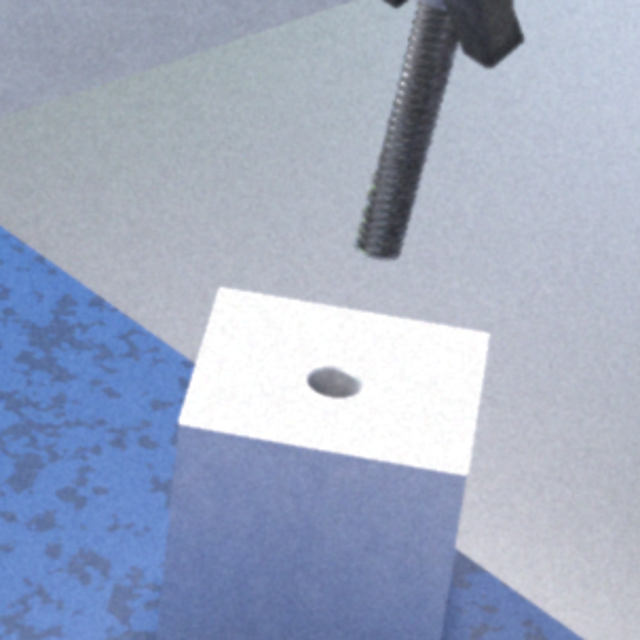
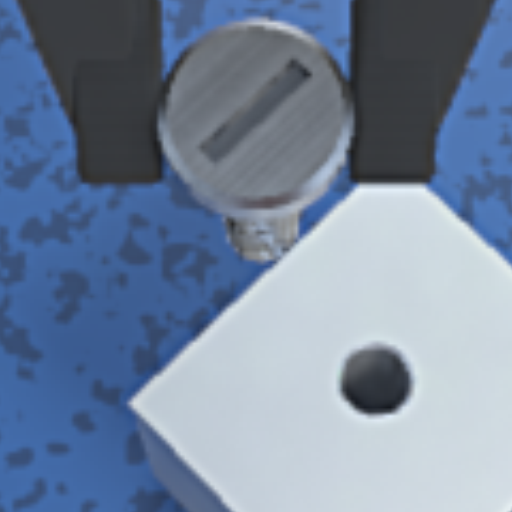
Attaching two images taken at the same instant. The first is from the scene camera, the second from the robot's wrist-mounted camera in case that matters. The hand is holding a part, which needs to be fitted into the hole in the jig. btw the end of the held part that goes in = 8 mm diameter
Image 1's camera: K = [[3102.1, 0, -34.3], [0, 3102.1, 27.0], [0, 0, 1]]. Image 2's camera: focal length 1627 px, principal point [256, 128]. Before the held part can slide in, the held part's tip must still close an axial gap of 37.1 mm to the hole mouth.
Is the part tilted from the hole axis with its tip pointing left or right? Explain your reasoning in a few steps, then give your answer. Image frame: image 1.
Tip at [376, 250]
30 mm back along its center line: [422, 83]
If it were straight, that would be at [398, 86]
The difference has a component of 22.7 px right
At about 6.52 px/mm, that's 22.7 / 6.52 = 3.5 mm
Its top leans asin(3.5 / 30) = 7° that way, so its tip points left
Final answer: left
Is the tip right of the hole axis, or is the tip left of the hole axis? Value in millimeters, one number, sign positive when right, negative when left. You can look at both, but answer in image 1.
3.9
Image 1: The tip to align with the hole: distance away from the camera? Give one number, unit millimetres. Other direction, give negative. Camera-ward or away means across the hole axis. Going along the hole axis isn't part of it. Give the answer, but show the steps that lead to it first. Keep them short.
Image 1: tip at [376, 250], hole at [334, 382]
Image 2: tip at [262, 226], hole at [375, 380]
Let g be the gap along the axis, d the offset away from image 1's camera, and s the offset to the right in image 1
s ≈ 3.9 mm
In image 1 it looks 21.6 mm out along the axis: 0.83 g + 0.56 d = 21.6
In image 2 it looks -16.3 mm across the axis (right is positive): 0.91 d - 0.42 s = -16.3
Solving: g = 36.9 mm, d = -16.1 mm
Final answer: 16.1
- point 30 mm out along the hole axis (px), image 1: [354, 232]
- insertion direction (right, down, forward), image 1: [-0.05, 0.88, 0.47]
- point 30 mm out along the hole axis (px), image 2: [394, 317]
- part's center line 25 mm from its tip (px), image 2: [259, 179]
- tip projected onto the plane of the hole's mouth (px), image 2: [261, 317]
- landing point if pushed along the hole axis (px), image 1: [350, 440]
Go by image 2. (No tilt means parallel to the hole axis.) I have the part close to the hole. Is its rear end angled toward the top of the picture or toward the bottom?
Bottom
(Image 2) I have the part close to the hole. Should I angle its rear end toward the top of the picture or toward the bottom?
Top
